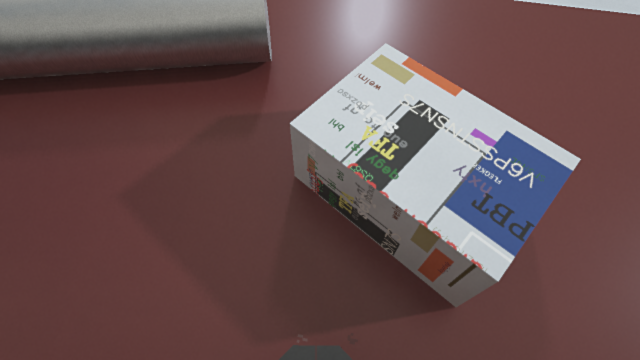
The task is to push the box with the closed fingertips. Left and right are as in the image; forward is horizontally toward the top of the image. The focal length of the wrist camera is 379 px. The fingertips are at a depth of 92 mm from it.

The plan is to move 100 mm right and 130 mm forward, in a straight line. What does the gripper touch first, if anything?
The box
